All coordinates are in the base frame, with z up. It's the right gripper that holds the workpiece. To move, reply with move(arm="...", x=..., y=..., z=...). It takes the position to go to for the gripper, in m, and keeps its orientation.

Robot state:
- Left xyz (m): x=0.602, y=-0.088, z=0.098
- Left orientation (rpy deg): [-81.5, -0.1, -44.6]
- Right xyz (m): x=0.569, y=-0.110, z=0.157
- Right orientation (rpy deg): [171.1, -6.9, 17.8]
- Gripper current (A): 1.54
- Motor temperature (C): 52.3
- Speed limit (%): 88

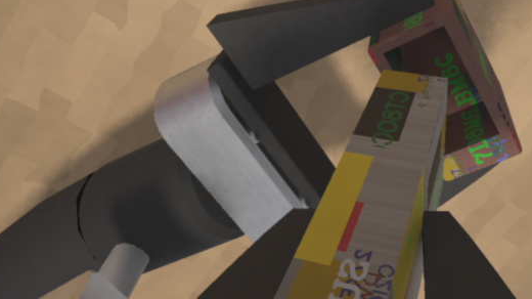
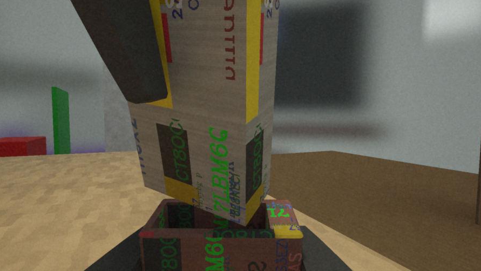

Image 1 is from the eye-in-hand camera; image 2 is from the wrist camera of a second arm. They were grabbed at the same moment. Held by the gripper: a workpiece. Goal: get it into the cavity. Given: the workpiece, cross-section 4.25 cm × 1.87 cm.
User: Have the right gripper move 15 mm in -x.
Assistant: move(arm="right", x=0.554, y=-0.110, z=0.157)
